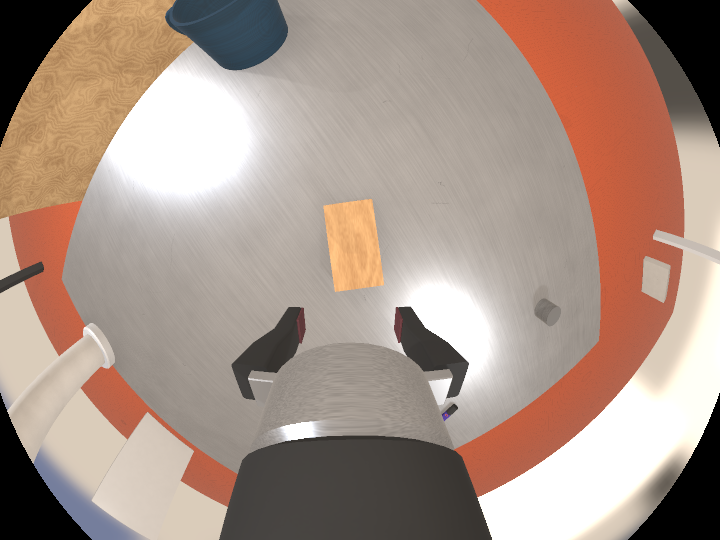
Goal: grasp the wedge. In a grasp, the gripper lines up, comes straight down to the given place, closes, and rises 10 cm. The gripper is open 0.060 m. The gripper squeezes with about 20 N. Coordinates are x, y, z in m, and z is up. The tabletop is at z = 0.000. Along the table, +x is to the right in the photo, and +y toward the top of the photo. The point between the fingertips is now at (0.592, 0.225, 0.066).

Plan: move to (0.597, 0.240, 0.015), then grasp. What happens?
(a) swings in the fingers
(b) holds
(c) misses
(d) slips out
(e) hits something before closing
b

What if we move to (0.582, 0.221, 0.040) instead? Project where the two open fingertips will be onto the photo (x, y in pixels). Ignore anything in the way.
(298, 307) and (375, 307)

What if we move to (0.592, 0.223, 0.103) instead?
(294, 355) and (405, 354)

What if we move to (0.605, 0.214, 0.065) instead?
(324, 332) and (410, 330)

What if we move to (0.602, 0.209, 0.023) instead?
(325, 310) and (395, 309)

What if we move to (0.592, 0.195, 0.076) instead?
(307, 363) and (394, 362)

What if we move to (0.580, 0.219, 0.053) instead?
(293, 317) and (374, 317)

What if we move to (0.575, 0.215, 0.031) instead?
(292, 308) and (365, 309)

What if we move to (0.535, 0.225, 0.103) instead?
(204, 344) and (298, 353)
